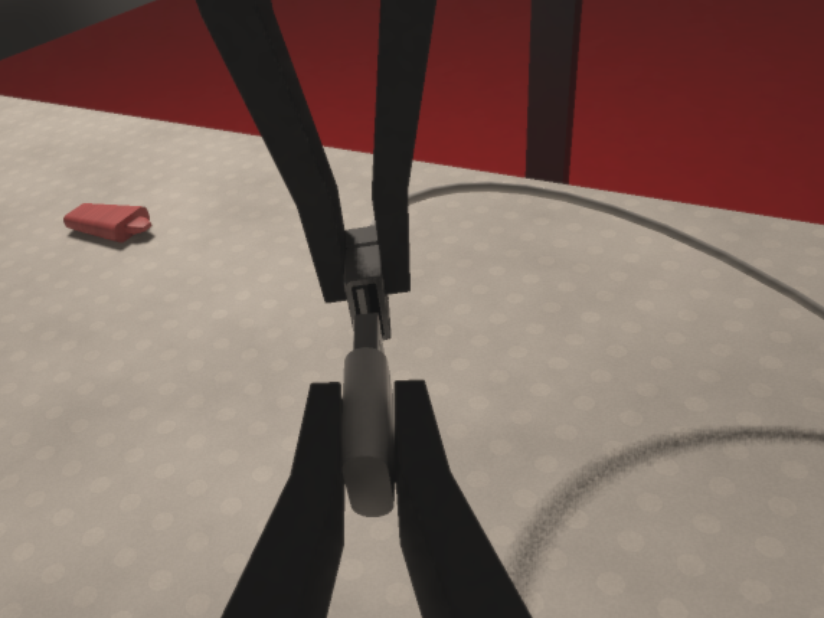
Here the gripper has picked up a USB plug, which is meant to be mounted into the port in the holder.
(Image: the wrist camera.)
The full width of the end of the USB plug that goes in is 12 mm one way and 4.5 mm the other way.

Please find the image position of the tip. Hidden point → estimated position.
(370, 337)
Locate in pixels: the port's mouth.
(368, 311)
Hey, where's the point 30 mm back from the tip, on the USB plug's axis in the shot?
(369, 459)
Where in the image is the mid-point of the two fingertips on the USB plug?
(368, 419)
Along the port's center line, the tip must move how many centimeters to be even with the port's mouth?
0.6 cm
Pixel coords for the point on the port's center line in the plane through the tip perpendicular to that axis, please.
(368, 328)
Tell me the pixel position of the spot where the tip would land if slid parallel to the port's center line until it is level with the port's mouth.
(369, 320)
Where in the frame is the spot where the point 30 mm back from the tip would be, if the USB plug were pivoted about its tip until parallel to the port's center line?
(373, 444)
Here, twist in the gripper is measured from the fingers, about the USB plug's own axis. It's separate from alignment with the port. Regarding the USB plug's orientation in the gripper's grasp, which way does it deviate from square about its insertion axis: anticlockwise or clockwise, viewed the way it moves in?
Anticlockwise
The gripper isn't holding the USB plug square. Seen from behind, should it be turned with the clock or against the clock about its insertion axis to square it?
It should be turned with the clock.
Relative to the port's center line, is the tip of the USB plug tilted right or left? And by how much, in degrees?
Right, 1.4°
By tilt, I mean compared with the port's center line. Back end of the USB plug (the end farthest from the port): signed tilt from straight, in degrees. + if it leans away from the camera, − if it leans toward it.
6.4°
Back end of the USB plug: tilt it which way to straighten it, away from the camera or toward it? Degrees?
Toward the camera, 6.4°
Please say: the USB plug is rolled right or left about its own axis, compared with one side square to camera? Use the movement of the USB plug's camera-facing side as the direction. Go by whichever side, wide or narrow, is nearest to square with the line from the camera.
Left
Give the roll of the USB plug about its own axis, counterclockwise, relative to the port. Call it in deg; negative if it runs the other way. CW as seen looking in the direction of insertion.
-0.9
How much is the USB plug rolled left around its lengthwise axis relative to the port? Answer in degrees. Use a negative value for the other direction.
-0.9
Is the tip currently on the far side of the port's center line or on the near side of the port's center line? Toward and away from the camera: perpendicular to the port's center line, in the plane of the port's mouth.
Far side
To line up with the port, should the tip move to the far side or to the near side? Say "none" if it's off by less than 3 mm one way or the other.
none
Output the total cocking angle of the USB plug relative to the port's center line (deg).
6.5°
